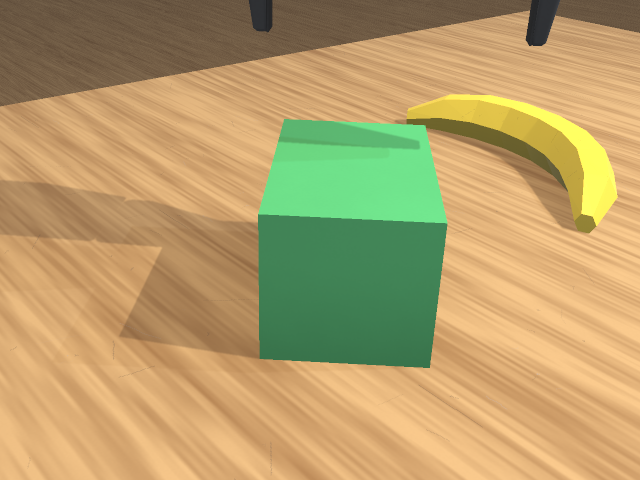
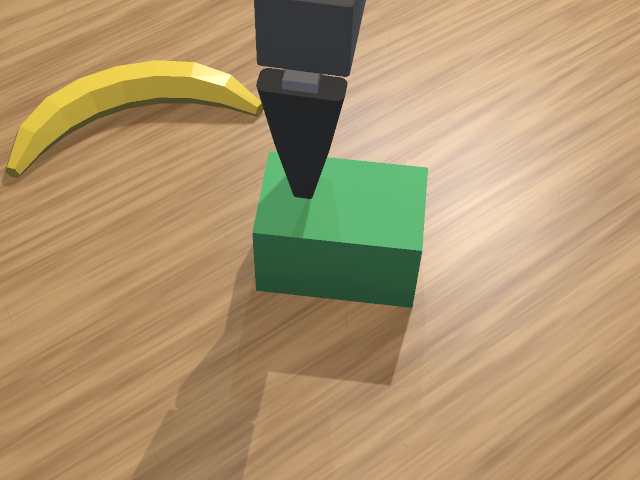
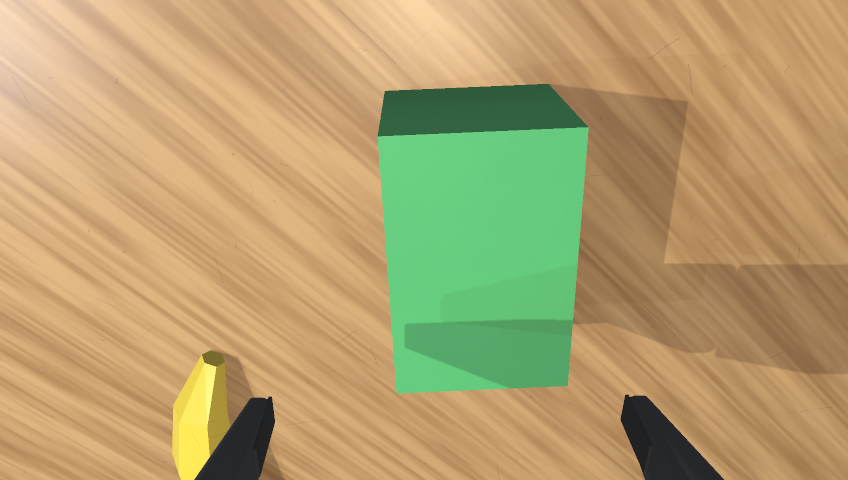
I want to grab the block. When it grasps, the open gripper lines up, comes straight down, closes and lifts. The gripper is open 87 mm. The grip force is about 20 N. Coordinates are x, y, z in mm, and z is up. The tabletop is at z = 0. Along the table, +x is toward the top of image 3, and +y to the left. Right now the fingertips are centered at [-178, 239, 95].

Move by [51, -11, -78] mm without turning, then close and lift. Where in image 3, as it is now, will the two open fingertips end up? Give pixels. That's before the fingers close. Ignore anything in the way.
[337, 121] and [603, 123]

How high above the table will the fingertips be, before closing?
17 mm

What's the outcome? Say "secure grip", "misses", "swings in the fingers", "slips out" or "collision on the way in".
secure grip

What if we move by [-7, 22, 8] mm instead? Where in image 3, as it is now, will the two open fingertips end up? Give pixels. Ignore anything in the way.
[177, 455] and [536, 452]

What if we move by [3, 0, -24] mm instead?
[289, 342] and [597, 341]
